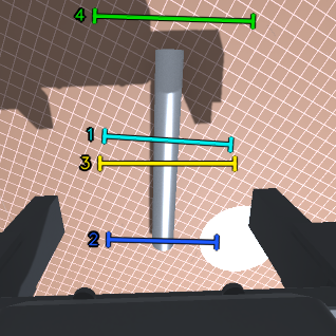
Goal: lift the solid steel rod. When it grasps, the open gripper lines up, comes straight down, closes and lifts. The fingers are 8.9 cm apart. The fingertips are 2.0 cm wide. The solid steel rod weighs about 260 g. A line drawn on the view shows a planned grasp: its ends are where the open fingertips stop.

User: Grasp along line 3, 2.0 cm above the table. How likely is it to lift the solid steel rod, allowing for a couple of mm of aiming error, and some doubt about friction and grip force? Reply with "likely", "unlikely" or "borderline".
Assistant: unlikely
